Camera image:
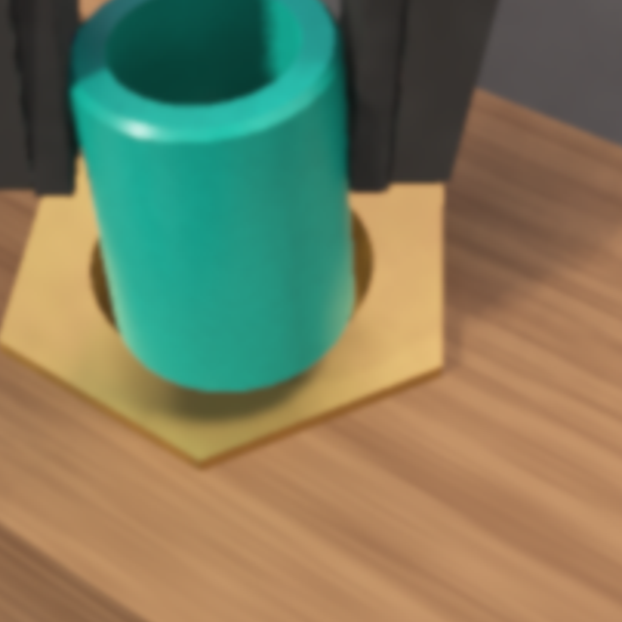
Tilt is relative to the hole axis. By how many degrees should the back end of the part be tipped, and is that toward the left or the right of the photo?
3°, toward the right.
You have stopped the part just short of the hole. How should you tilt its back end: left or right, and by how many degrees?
Right, 3°
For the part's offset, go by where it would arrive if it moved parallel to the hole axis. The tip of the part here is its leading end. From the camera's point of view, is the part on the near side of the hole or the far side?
The near side.
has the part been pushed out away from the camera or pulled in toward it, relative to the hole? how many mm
pulled in toward the camera, 6.7 mm
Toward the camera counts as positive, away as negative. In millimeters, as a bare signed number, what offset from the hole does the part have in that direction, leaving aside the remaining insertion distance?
6.7
